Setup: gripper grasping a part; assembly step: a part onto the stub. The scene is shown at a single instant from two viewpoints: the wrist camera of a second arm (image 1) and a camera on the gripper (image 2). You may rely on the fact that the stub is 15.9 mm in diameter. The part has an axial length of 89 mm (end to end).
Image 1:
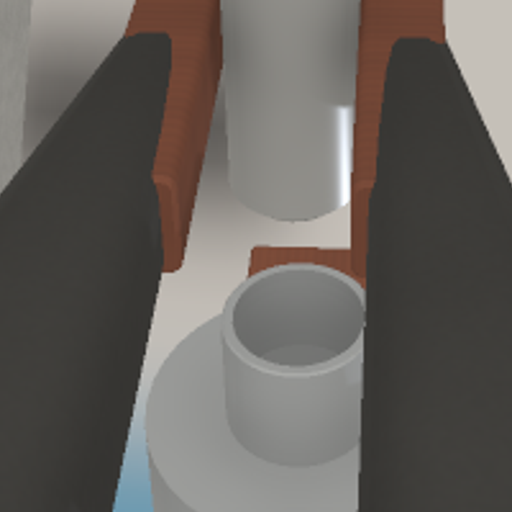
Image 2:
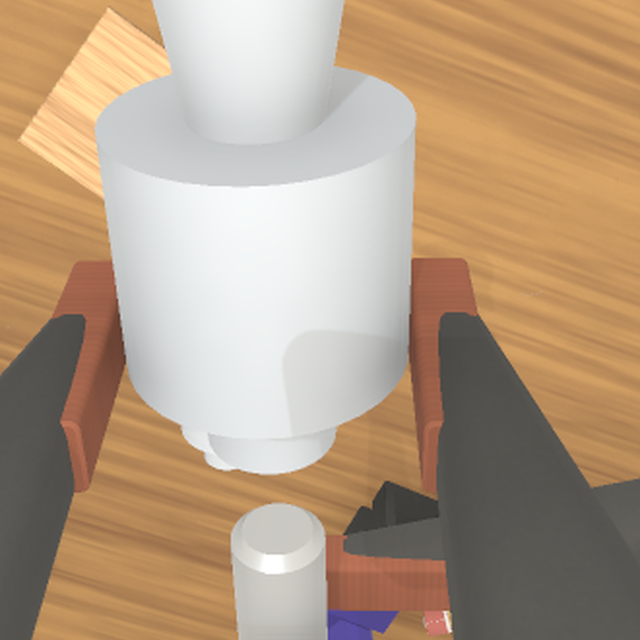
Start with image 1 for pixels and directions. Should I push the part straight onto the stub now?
Yes. It's lined up and straight, so guide it straight on.
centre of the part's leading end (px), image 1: [298, 315]
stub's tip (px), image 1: [295, 189]
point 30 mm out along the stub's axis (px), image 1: [299, 369]
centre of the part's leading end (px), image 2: [272, 431]
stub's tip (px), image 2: [277, 528]
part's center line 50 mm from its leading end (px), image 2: [256, 136]
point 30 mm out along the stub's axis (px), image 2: [269, 383]
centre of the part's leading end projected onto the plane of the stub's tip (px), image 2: [277, 528]
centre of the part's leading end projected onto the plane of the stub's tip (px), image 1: [295, 189]

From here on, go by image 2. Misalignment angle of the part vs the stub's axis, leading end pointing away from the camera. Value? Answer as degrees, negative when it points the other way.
0

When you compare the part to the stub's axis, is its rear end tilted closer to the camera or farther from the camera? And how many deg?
0°
